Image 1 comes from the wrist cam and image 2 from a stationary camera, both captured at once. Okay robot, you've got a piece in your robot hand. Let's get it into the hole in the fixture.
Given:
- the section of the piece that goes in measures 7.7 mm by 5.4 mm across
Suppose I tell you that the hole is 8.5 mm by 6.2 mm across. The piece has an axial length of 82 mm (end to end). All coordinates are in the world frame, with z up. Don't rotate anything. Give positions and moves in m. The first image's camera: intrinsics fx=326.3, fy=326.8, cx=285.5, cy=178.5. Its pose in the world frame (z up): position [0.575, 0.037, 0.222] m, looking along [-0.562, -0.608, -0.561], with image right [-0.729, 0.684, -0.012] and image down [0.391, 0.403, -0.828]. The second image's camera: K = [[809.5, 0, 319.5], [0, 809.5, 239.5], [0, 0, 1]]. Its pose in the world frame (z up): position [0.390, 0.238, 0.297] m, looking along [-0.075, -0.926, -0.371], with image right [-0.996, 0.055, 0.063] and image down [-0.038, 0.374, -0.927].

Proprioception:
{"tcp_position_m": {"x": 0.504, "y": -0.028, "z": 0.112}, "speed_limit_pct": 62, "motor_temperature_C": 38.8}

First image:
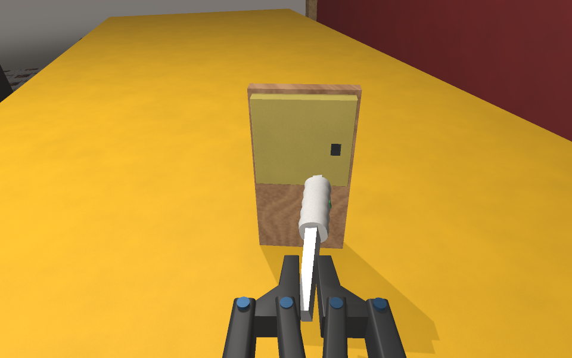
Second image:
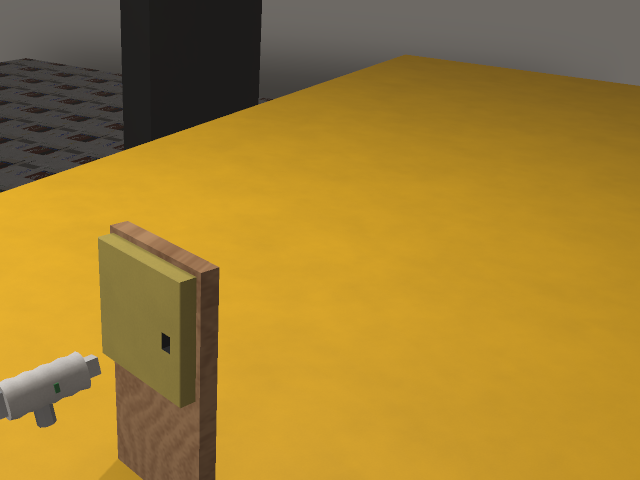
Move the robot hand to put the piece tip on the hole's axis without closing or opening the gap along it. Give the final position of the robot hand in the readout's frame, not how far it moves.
{"x": 0.497, "y": -0.020, "z": 0.117}
